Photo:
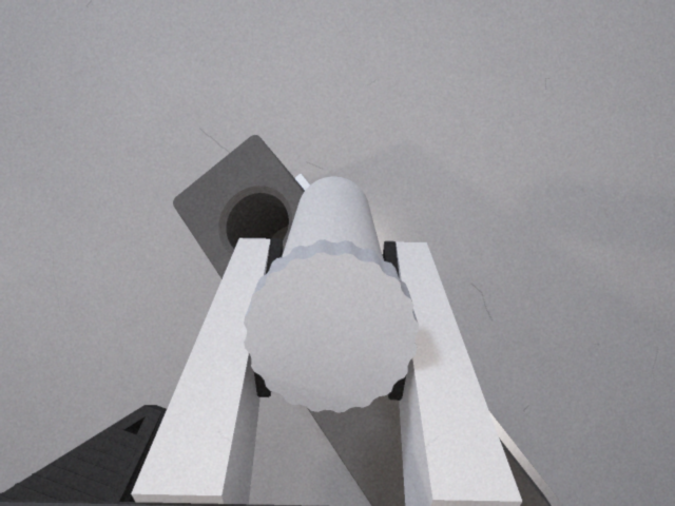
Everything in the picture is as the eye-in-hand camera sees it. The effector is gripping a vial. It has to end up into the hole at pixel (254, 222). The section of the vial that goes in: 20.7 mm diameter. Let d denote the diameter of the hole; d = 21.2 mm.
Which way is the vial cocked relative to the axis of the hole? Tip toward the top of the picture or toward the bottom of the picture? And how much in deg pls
up, 32 degrees
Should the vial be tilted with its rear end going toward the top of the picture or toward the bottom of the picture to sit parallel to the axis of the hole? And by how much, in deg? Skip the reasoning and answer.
up, 32 degrees
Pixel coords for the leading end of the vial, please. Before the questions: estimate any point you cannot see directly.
[333, 211]
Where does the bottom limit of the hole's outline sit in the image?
[253, 255]
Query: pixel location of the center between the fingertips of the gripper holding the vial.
[332, 256]
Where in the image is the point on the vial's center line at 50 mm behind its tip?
[332, 265]
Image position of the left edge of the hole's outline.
[223, 225]
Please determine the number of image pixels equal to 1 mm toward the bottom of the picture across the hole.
3.0
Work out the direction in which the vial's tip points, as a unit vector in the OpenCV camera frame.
[0.00, -0.29, 0.96]
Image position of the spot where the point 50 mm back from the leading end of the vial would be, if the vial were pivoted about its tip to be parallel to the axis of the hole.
[273, 134]
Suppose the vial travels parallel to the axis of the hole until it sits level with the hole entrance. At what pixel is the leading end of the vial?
[339, 218]
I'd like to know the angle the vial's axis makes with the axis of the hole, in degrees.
34 degrees
